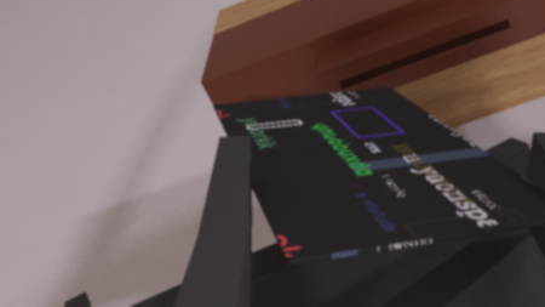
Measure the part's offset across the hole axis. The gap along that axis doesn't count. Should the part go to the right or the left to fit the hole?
It should go to the right.

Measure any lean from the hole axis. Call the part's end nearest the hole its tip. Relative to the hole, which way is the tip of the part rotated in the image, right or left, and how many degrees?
Left, 18 degrees

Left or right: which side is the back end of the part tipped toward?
Right

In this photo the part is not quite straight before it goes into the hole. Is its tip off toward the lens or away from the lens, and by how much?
Away from the lens, 11°

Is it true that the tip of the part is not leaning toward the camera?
Yes

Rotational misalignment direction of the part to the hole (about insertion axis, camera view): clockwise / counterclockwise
clockwise

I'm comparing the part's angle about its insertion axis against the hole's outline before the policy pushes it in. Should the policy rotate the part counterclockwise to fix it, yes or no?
Yes.

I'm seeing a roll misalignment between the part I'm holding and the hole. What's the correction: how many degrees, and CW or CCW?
24° CCW
